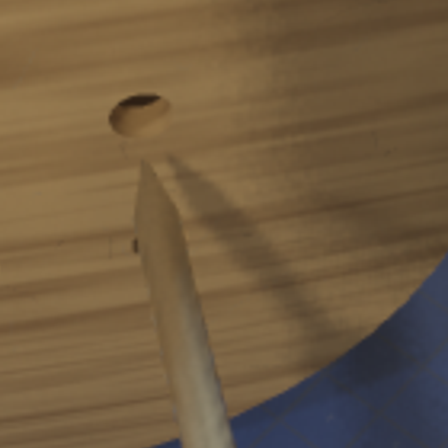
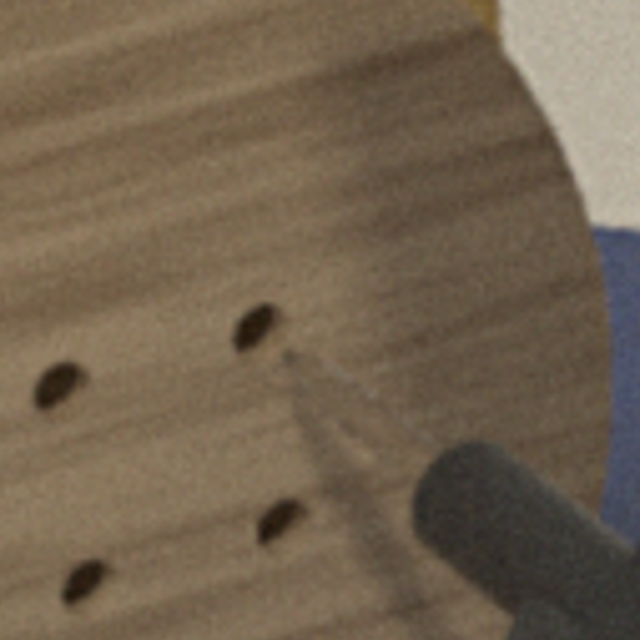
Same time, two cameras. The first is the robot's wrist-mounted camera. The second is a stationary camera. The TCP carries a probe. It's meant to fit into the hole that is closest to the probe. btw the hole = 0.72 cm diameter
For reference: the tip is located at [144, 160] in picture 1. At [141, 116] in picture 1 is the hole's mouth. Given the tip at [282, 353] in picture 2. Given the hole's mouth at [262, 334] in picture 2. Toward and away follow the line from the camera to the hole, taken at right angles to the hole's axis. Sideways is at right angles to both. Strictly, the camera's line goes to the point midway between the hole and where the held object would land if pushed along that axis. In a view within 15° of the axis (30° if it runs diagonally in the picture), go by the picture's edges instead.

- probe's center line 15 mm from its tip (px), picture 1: [170, 283]
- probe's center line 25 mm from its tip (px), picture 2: [396, 444]
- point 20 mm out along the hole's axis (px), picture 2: [345, 394]
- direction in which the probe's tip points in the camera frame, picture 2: [-0.47, -0.45, 0.76]
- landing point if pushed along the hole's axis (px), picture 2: [258, 335]
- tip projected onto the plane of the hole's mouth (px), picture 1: [137, 117]

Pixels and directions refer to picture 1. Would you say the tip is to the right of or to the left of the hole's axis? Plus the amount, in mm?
1 mm left

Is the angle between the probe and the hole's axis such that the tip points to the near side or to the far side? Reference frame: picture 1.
near side

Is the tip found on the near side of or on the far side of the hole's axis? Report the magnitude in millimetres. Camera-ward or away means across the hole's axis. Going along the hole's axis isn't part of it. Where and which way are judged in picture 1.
0 mm

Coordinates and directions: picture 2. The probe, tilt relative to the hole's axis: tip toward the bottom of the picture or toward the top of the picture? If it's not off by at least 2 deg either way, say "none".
none

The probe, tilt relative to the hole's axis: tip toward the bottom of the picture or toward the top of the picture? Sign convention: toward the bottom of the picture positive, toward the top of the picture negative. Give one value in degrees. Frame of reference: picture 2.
-1
